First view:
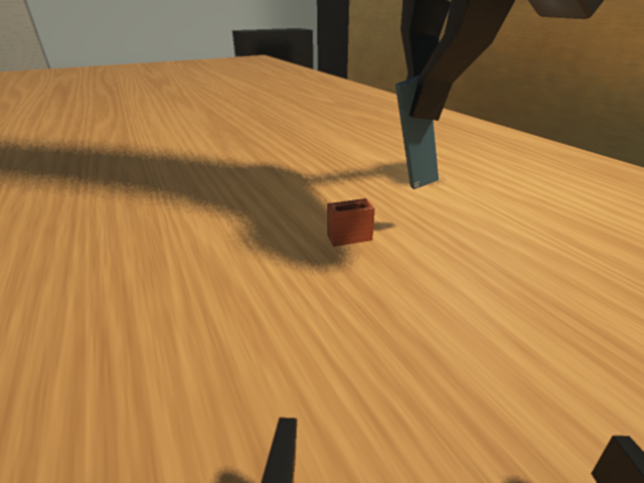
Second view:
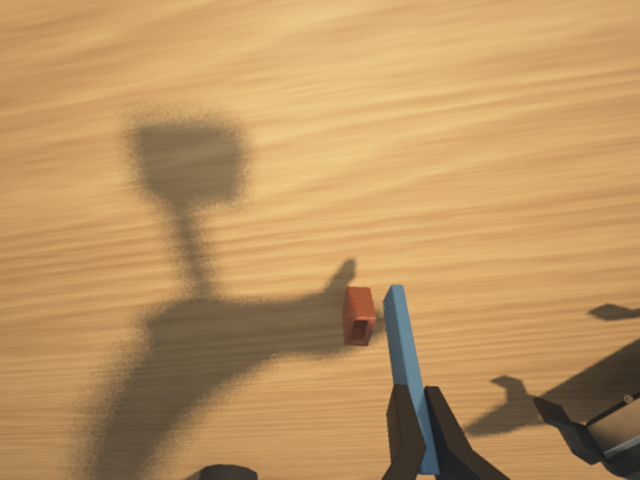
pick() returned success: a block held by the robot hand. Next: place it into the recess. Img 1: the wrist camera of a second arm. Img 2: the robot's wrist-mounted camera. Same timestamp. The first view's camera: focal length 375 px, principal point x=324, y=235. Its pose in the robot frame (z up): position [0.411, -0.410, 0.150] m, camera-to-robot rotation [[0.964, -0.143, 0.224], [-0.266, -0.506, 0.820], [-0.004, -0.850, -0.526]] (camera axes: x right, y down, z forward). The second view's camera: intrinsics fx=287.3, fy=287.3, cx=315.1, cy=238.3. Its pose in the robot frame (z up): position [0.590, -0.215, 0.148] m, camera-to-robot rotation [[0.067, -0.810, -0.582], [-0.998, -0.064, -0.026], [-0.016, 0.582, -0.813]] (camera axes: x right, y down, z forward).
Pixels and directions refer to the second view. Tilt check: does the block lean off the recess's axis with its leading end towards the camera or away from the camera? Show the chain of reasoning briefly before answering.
If it were straight, the block would be seen about 48° from end-on
It's seen about 63° from end-on
Its tail end leans 63 - 48 = 15° away from the camera, so its leading end points towards the camera
=> towards
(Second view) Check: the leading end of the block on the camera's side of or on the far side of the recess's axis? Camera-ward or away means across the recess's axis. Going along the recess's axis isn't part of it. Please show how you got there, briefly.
The second view: leading end at x=392, y=293, recess at x=359, y=332
The first view: leading end at x=424, y=183, recess at x=350, y=205
Let g be the gap along the axis, d the offset away from the second view's camera, and s the offset to the right in the second view
s ≈ 16.8 mm
In the second view it looks -13.1 mm out along the axis: 0.81 g + 0.59 d - 0.04 s = -13.1
In the first view it looks 12.7 mm out along the axis: 0.89 g - 0.28 d - 0.36 s = 12.7
Solving: g = 10.1 mm, d = -34.9 mm
=> camera's side
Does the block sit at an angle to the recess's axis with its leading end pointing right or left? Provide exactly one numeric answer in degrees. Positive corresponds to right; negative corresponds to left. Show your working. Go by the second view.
Leading end at x=392, y=293
50 mm back along its center line: x=418, y=456
If it were straight, that would be at x=433, y=445
The difference has a component of 13.1 px left
At about 3.97 px/mm, that's 13.1 / 3.97 = 3.3 mm
Its tail end leans asin(3.3 / 50) = 4° that way, so its leading end points right
=> +4
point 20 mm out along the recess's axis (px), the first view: x=352, y=169
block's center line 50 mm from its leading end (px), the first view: x=412, y=88
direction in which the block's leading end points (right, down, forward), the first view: [0.26, 0.77, 0.58]
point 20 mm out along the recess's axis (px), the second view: x=364, y=371
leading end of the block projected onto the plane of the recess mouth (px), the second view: x=387, y=275
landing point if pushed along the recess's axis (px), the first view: x=421, y=200
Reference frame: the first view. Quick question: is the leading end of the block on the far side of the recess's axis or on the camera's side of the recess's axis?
far side
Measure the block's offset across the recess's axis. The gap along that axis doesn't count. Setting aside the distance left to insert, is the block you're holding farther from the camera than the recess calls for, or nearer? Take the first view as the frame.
Farther
